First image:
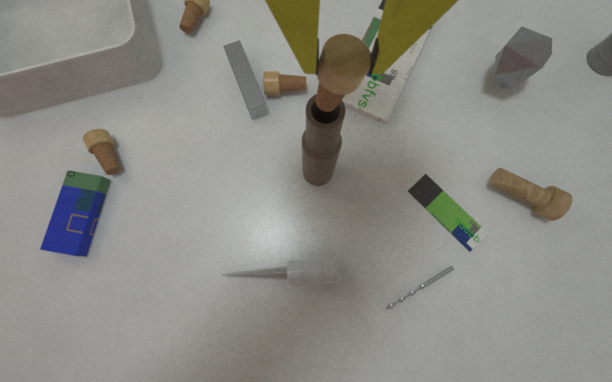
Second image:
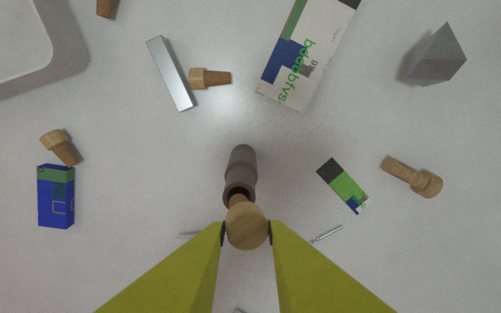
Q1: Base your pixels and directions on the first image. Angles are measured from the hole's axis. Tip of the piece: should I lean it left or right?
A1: Right.

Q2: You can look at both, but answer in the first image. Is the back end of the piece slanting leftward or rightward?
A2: It slants rightward.

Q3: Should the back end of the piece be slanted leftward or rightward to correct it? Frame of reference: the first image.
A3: It should be slanted leftward.

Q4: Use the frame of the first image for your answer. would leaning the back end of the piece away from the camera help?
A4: no
